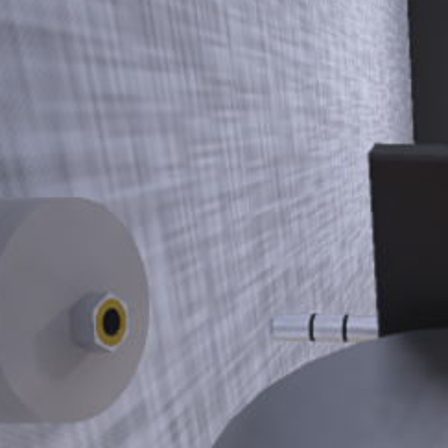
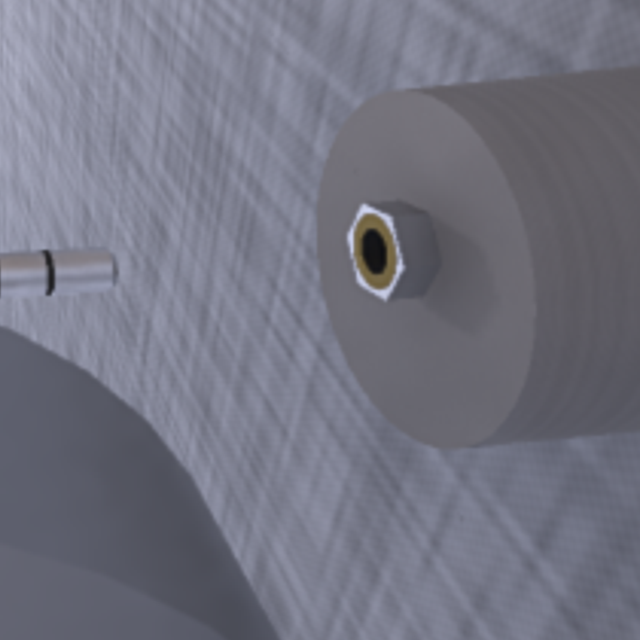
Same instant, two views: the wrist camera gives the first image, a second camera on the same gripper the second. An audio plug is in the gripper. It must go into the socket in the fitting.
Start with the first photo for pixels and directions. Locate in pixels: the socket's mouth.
(111, 322)
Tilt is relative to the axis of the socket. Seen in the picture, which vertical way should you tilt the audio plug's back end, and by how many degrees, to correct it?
Up, 2°
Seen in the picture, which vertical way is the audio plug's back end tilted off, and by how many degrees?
Down, 2°
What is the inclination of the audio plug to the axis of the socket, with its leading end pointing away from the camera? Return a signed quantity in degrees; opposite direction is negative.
-2
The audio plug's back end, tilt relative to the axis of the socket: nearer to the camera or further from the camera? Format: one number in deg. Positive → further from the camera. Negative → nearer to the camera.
2
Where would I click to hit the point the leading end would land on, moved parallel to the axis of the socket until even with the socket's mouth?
(113, 328)
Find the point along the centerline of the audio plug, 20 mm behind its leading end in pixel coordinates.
(360, 328)
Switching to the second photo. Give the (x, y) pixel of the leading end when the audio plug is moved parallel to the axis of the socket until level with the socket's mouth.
(376, 242)
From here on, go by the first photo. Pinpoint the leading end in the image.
(273, 326)
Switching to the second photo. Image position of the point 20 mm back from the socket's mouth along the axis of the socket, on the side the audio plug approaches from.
(232, 265)
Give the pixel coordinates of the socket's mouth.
(374, 251)
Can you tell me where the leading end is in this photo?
(113, 268)
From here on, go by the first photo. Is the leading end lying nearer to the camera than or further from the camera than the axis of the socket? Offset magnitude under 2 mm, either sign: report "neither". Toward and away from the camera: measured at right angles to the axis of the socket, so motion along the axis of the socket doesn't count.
neither
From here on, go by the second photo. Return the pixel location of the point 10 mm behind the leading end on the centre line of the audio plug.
(42, 272)
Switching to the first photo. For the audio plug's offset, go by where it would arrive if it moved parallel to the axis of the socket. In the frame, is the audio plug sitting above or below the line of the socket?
Below
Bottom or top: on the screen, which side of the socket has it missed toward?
bottom
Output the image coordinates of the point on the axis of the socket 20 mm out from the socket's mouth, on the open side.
(198, 321)
